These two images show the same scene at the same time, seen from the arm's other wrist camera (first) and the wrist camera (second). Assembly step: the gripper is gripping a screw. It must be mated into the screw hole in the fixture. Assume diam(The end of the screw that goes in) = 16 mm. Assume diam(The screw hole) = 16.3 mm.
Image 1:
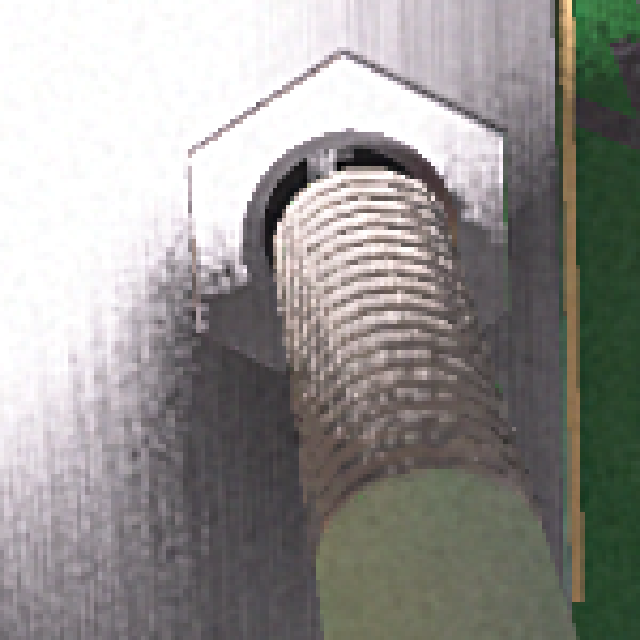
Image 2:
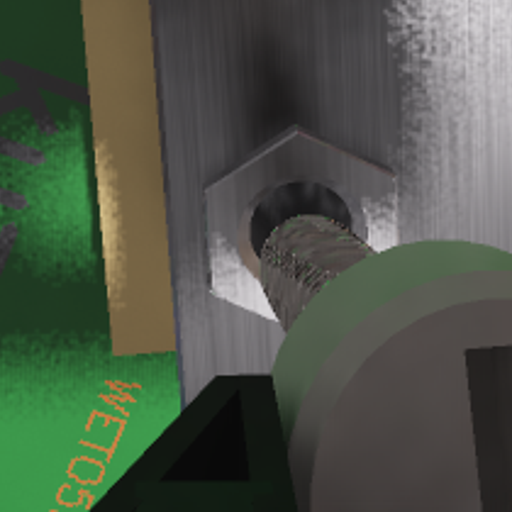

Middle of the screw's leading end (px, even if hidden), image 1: (359, 241)
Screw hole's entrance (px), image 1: (349, 235)
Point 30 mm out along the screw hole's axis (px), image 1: (395, 312)
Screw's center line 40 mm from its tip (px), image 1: (423, 527)
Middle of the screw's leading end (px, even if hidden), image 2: (310, 267)
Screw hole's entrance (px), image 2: (302, 236)
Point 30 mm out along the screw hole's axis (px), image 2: (336, 344)
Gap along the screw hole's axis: 0.008 m
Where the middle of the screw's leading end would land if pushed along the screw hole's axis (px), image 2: (302, 242)
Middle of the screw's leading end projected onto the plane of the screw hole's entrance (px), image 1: (349, 224)
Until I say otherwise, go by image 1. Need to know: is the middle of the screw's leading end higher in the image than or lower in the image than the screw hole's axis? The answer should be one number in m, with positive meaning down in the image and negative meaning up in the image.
-0.001
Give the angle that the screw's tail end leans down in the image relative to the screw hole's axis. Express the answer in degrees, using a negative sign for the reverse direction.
18
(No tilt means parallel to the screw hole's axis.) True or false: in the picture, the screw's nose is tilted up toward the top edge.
True
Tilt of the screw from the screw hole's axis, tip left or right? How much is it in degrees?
0°
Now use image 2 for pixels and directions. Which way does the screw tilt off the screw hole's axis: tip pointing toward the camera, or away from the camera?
Away
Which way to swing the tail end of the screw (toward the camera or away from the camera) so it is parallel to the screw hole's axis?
Away
